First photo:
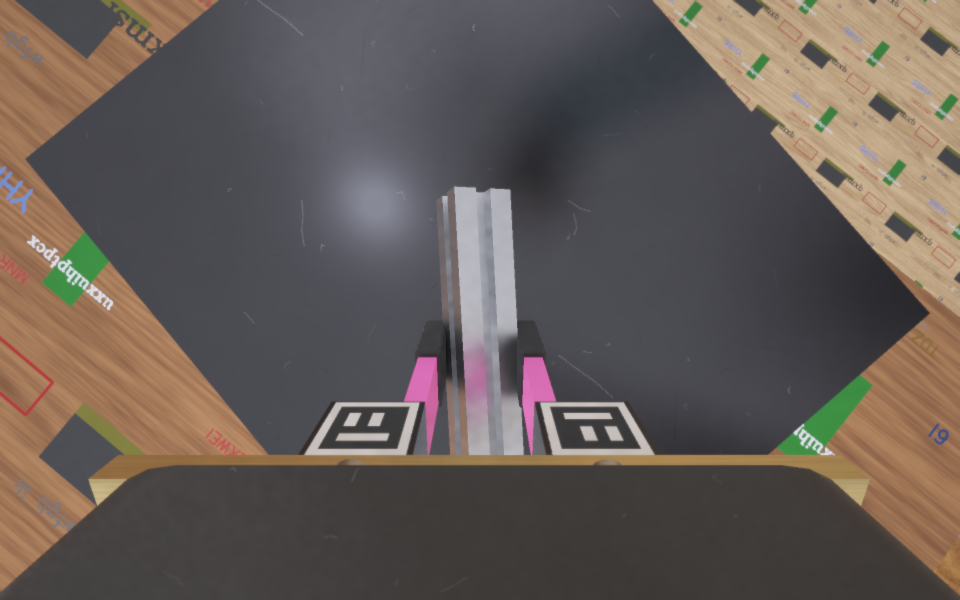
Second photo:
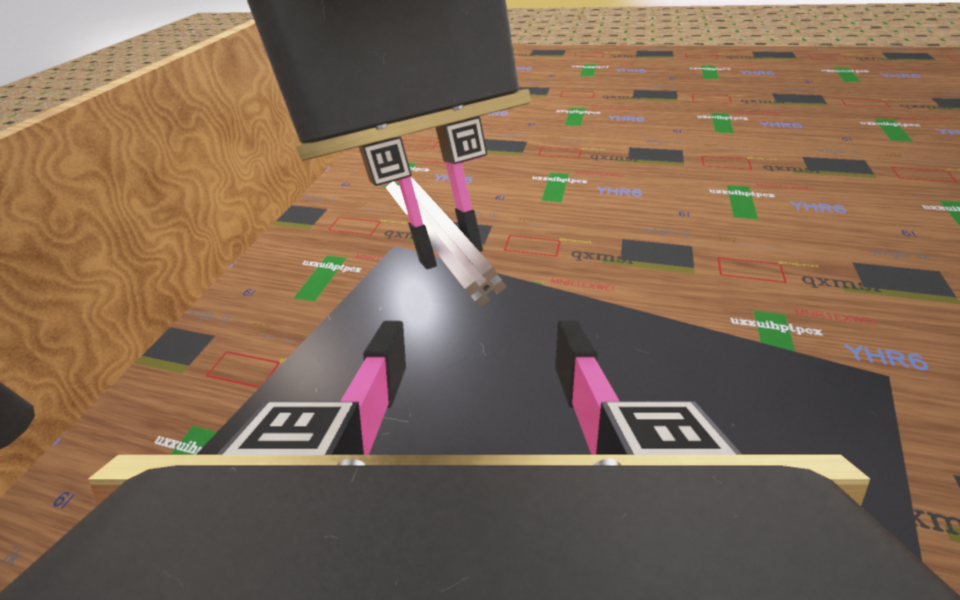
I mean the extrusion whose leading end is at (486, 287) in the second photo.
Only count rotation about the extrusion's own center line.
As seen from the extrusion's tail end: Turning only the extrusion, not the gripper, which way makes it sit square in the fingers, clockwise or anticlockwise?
anticlockwise
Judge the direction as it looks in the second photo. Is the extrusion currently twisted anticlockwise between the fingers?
yes
